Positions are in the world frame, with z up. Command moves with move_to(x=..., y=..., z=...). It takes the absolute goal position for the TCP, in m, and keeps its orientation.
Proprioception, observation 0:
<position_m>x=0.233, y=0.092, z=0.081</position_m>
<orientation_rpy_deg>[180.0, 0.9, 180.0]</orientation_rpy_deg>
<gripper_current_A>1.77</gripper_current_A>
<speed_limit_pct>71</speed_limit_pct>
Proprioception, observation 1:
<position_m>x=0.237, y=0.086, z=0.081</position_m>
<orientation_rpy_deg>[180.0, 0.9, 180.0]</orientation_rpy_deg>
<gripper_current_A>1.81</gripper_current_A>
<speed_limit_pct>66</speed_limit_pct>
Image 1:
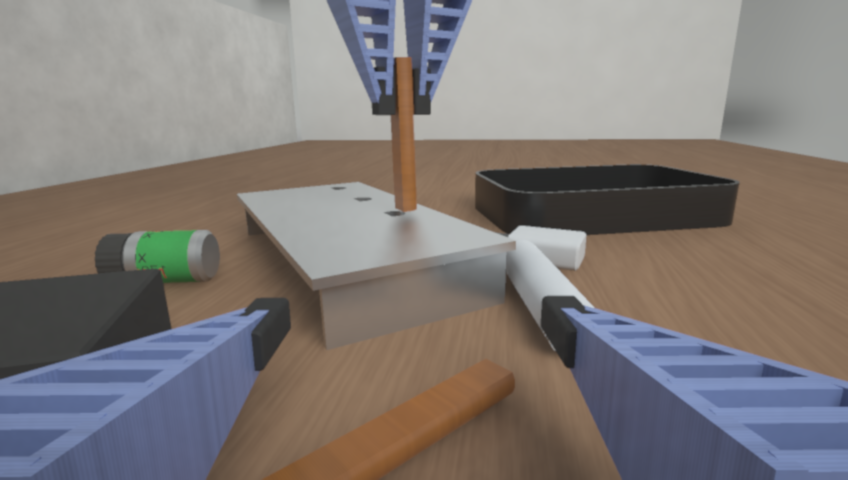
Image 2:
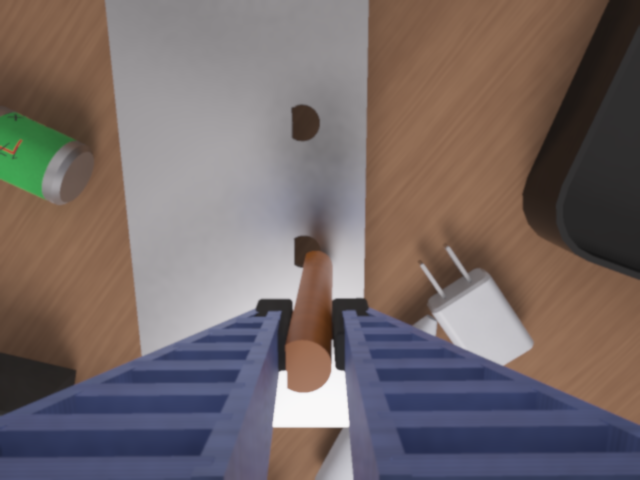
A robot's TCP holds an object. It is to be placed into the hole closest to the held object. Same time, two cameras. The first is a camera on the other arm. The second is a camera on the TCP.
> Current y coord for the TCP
0.086 m
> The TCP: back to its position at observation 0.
move_to(x=0.233, y=0.092, z=0.081)
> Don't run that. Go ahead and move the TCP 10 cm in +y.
move_to(x=0.237, y=0.186, z=0.081)
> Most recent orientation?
[180.0, 0.9, 180.0]
